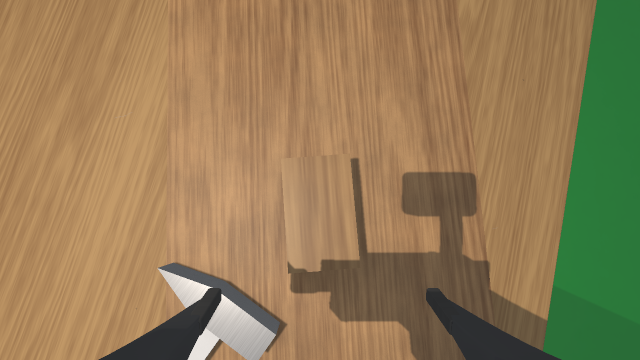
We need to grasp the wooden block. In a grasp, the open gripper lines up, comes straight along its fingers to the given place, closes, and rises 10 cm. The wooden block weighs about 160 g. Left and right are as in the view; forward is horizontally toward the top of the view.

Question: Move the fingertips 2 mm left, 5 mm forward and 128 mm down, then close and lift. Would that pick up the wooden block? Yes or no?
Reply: Yes

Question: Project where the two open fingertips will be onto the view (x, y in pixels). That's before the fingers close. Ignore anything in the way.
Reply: (261, 253) and (372, 253)
